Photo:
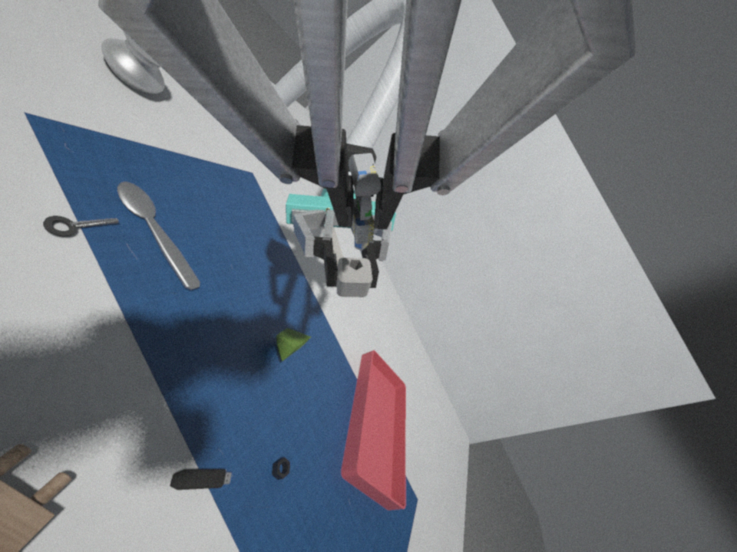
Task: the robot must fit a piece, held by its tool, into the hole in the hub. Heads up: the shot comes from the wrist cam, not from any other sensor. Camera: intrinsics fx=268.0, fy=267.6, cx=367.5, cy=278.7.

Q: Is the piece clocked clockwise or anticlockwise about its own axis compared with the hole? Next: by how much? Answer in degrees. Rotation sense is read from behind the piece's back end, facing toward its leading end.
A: 8 deg anticlockwise

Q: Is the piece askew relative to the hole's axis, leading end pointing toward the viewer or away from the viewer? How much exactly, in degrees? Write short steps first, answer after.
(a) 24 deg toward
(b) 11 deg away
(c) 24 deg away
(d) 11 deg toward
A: If it were straight, the piece would be seen about 45° from end-on
It's seen about 34° from end-on
Its back end leans 45 - 34 = 11° toward the viewer, so its leading end points away from the viewer
Answer: b

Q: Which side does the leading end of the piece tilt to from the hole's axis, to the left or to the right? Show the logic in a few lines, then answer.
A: Leading end at (360, 247)
50 mm back along its center line: (363, 190)
If it were straight, that would be at (374, 181)
The difference has a component of 9.0 px to the left
At about 1.95 px/mm, that's 9.0 / 1.95 = 4.6 mm
Its back end leans asin(4.6 / 50) = 5° that way, so its leading end points to the right
Answer: right
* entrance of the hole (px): (355, 264)
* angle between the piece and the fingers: 19 deg
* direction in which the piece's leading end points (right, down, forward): [-0.06, 0.46, 0.88]
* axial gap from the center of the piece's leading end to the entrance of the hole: 21.8 mm
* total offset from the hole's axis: 3.3 mm
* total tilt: 12 deg
